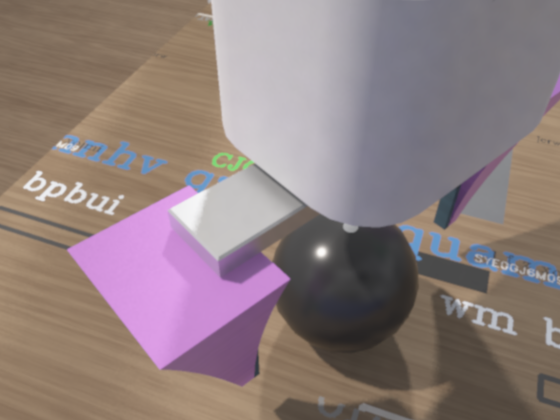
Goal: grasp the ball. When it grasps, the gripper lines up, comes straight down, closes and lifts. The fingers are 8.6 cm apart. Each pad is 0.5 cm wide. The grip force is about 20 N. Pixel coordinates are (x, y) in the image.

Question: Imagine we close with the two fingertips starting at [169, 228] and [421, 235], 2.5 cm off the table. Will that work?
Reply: No
